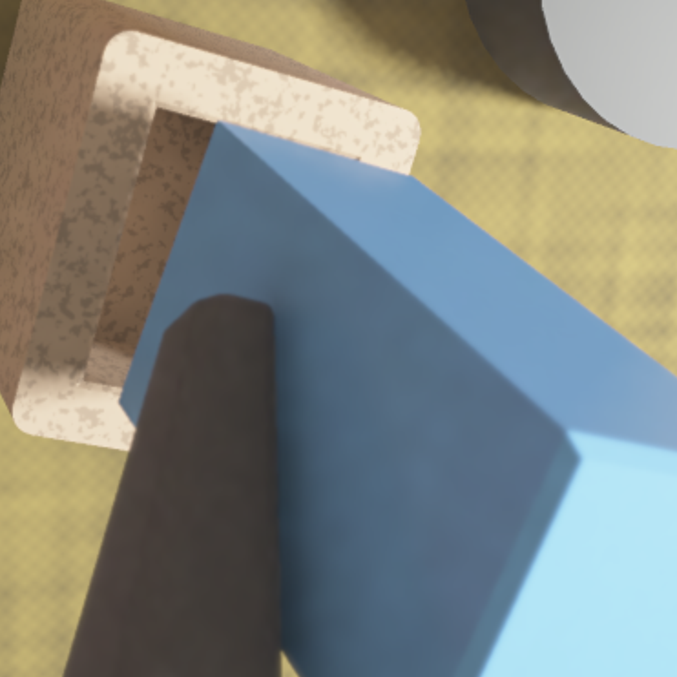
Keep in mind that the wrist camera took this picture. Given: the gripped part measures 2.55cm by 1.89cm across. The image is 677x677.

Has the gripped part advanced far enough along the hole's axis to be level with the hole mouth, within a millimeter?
no
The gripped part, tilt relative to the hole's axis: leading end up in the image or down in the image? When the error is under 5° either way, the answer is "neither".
up
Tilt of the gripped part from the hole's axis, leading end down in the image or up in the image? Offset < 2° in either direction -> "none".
up
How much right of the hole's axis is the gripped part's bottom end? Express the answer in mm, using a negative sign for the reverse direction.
-0.1
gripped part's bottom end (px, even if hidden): (261, 283)
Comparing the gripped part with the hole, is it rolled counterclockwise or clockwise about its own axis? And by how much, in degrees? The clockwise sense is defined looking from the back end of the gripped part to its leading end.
clockwise, 2°
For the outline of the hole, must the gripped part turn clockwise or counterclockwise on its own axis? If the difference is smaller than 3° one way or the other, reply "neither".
neither
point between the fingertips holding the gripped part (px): (378, 352)
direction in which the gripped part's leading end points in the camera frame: [-0.42, -0.46, 0.78]
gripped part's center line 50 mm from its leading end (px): (561, 601)
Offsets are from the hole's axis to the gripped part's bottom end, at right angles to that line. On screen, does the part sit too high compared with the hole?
Yes
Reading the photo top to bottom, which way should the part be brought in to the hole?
Toward the bottom
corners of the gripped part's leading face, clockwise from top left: (220, 130), (393, 180), (298, 419), (128, 388)
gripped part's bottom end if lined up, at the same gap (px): (263, 310)
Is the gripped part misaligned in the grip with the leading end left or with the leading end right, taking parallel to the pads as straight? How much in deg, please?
left, 5°
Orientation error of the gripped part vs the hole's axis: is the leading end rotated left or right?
left
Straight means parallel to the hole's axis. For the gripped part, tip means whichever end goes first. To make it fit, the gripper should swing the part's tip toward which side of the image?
Right
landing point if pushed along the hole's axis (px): (218, 246)
